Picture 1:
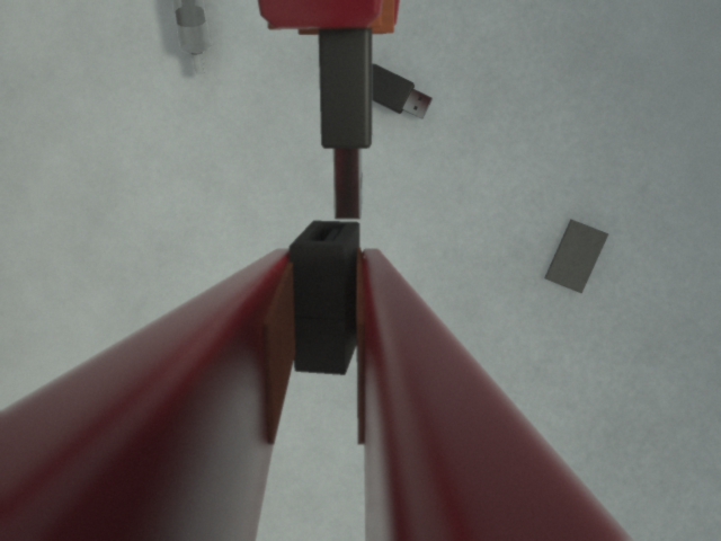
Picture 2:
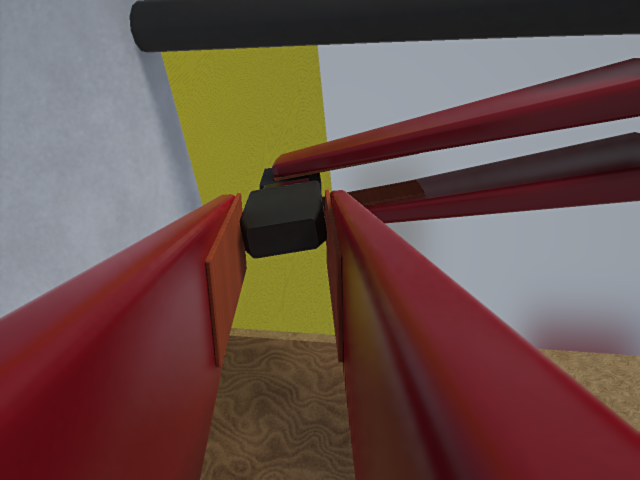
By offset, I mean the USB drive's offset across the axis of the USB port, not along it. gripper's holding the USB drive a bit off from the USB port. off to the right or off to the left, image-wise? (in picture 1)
to the right
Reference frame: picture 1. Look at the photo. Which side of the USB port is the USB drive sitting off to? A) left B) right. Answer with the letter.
B
